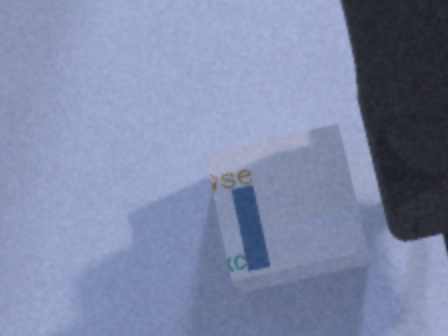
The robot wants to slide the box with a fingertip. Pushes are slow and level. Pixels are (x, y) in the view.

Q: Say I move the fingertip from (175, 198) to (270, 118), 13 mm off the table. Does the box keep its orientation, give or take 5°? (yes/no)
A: no
